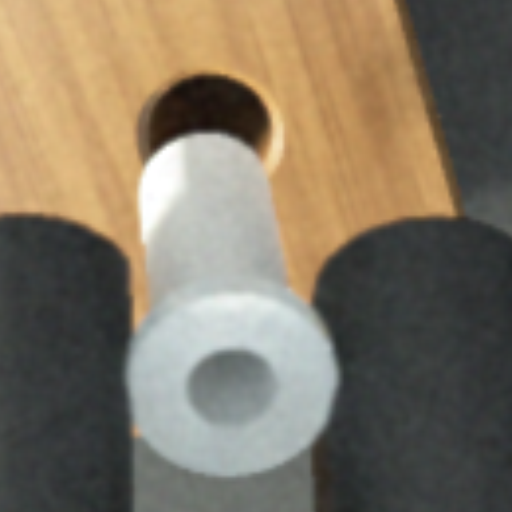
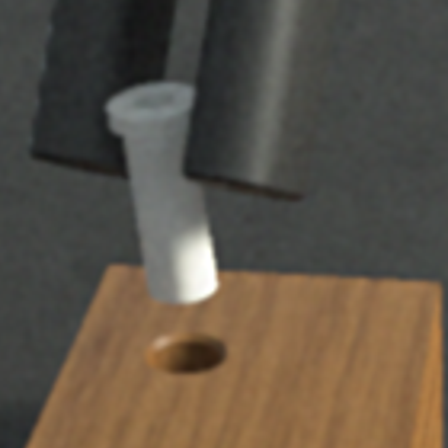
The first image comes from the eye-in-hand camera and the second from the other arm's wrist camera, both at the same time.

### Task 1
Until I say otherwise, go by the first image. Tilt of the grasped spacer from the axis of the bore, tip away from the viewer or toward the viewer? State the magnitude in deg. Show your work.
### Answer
Tip at (205, 193)
20 mm back along its center line: (228, 365)
If it were straight, that would be at (191, 365)
The difference has a component of 2.5 px toward the viewer
At about 17.9 px/mm, that's 2.5 / 17.9 = 0.1 mm
Its rear end leans asin(0.1 / 20) = 0° that way
Final answer: 0°
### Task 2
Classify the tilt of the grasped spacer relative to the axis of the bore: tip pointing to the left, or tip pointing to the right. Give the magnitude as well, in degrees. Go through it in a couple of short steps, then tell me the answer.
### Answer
Tip at (205, 193)
20 mm back along its center line: (228, 365)
If it were straight, that would be at (191, 365)
The difference has a component of 37.2 px to the right
At about 20.64 px/mm, that's 37.2 / 20.64 = 1.8 mm
Its rear end leans asin(1.8 / 20) = 5° that way, so its tip points to the left
Final answer: 5° left
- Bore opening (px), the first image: (209, 137)
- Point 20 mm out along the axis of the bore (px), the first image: (197, 286)
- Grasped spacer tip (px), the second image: (181, 287)
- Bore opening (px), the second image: (186, 353)
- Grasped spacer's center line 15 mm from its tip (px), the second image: (163, 163)
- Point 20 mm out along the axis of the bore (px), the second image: (176, 192)
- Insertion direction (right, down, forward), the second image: [0.11, 0.91, 0.39]
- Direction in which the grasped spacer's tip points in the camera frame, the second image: [0.18, 0.92, 0.34]
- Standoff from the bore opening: 8.4 mm
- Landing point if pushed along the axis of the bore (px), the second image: (186, 353)
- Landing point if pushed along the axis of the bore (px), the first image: (210, 137)
